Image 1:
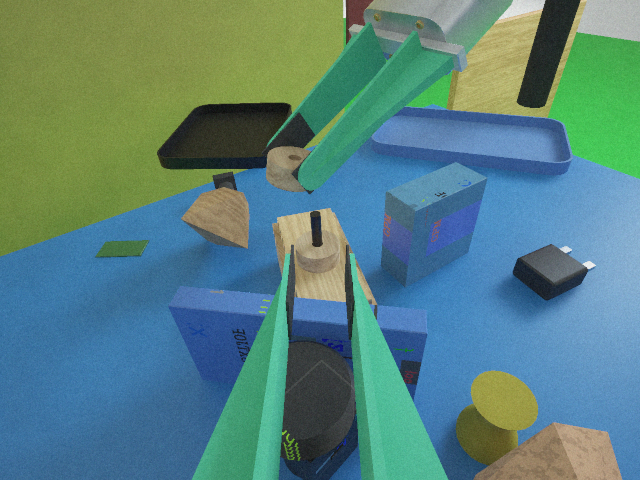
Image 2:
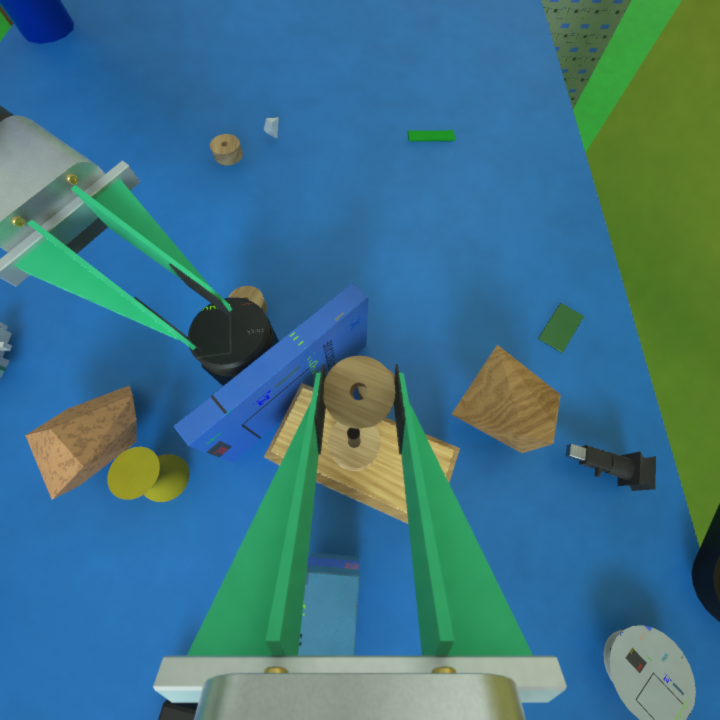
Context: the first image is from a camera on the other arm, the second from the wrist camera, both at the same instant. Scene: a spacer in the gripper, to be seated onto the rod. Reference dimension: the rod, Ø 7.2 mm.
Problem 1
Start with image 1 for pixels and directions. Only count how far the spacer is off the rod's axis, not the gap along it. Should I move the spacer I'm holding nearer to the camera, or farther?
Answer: I should move it farther.
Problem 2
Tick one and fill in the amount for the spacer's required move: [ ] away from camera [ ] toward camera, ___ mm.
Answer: Away from camera, 3 mm
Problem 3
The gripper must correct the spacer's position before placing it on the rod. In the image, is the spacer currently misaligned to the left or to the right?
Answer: To the left
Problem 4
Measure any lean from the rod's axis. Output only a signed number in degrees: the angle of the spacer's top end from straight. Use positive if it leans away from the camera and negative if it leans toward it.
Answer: 2.4
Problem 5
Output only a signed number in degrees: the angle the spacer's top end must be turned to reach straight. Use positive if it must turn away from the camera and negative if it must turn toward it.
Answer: -2.4
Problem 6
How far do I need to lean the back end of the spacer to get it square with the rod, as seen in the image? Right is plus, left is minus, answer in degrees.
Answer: -12.5°
